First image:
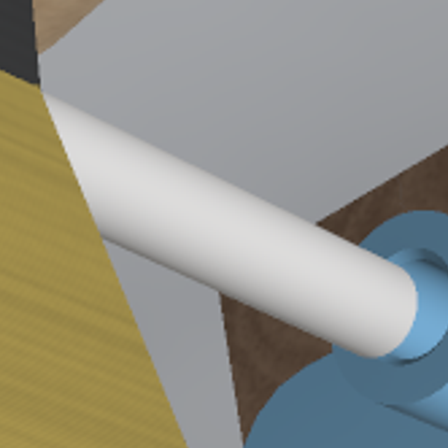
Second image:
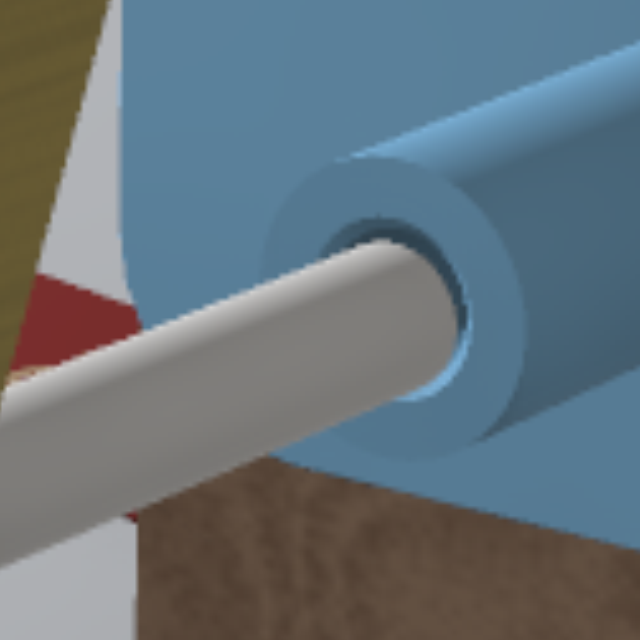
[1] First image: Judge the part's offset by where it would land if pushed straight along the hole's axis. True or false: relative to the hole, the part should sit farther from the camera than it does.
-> False
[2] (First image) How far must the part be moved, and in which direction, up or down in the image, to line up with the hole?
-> 1.1 mm up
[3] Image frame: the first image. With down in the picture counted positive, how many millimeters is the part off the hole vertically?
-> 1.1 mm
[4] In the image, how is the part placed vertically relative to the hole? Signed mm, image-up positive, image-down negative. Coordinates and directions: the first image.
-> -1.1 mm
